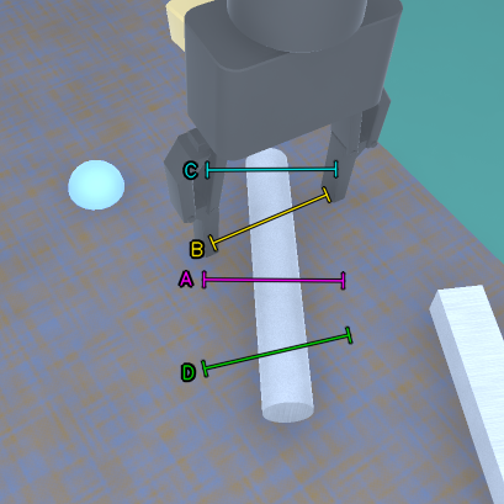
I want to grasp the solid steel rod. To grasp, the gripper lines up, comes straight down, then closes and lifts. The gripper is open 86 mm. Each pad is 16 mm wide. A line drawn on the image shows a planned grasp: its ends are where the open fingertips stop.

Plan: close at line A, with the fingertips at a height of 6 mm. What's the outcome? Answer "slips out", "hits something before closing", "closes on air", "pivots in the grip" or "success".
success
